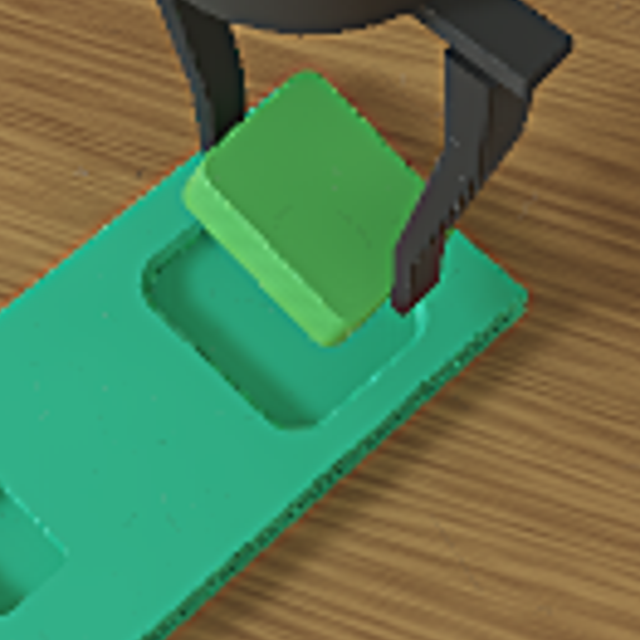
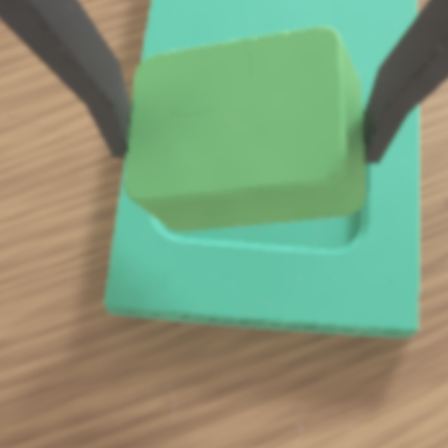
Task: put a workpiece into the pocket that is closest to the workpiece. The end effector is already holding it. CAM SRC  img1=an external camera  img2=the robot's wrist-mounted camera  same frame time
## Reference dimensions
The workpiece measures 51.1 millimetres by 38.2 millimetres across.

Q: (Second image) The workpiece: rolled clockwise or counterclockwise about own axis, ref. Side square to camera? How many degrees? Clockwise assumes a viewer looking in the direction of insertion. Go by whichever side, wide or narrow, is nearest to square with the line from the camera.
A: clockwise, 35 degrees
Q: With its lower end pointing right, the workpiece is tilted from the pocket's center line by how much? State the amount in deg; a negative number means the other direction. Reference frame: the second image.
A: 20
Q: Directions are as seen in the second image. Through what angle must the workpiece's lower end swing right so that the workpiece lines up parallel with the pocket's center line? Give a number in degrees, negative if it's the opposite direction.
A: -20
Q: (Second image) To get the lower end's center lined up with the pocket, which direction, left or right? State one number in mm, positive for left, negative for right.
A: -0.5
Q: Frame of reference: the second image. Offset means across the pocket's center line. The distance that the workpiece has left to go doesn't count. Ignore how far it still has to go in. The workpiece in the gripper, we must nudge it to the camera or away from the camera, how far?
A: Away from the camera, 8.2 mm.
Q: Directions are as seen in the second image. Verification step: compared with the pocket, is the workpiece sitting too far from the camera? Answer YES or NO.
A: NO
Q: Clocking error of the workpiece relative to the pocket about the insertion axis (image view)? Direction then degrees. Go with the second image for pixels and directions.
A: CCW 3 deg
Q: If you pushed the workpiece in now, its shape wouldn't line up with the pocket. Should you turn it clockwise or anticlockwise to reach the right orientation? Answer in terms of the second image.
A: Turn it clockwise.
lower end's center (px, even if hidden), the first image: (307, 221)
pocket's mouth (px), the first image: (283, 299)
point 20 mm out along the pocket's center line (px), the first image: (281, 259)
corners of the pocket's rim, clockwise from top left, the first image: (134, 281), (269, 170), (432, 318), (297, 438)
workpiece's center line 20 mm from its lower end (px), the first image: (327, 198)
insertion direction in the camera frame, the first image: [-0.01, 0.59, 0.81]
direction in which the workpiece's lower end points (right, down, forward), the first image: [-0.26, 0.37, 0.89]
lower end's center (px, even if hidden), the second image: (262, 151)
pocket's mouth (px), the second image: (262, 166)
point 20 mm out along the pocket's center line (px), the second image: (265, 135)
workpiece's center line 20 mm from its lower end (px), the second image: (233, 115)
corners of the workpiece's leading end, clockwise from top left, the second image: (174, 99), (358, 72), (364, 212), (165, 231)
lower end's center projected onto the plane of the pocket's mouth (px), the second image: (259, 193)
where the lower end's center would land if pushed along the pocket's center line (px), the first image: (309, 279)
